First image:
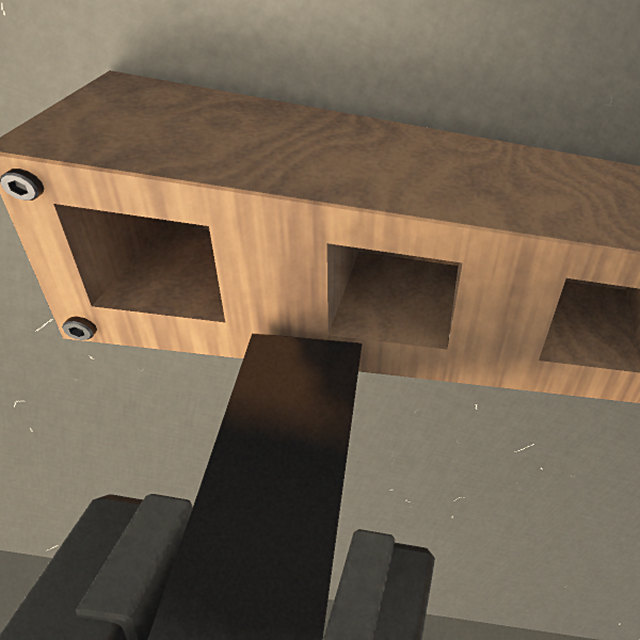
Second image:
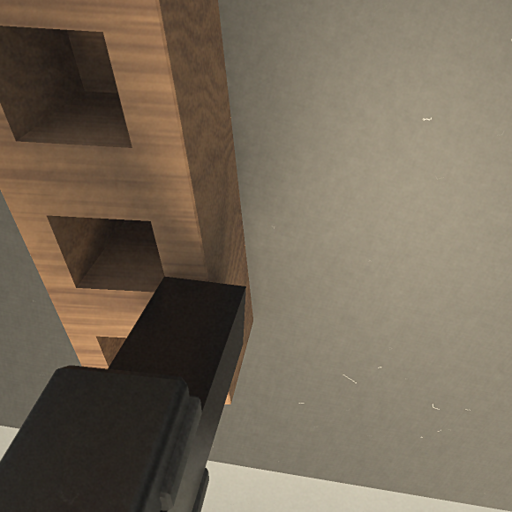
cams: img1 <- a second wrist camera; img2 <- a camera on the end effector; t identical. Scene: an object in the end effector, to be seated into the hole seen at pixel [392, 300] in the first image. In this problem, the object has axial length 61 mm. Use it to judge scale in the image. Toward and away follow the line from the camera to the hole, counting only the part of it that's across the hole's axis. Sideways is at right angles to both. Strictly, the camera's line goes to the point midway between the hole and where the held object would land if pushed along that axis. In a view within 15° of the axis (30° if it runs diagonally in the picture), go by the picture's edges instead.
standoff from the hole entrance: 1.4 mm
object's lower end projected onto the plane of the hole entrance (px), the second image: (207, 305)
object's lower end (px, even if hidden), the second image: (206, 309)
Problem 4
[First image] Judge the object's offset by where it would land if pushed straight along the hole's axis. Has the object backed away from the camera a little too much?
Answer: Yes
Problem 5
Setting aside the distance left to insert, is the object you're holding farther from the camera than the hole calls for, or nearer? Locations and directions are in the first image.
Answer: Farther
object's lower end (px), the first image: (305, 368)
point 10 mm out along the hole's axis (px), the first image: (382, 336)
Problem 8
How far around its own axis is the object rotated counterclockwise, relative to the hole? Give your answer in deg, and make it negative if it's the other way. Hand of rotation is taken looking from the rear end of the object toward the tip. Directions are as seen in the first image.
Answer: -5.5
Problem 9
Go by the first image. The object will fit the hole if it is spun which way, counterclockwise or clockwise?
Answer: counterclockwise
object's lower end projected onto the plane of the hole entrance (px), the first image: (307, 363)
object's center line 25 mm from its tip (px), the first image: (282, 471)
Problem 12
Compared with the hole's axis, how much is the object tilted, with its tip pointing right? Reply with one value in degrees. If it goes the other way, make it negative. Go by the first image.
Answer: -6.8
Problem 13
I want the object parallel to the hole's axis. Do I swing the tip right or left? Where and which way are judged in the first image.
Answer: right
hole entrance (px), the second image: (111, 256)
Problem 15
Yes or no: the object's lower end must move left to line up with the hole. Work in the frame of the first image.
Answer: no
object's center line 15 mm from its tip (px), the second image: (188, 350)
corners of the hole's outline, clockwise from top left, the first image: (326, 243), (462, 262), (447, 349), (328, 335)
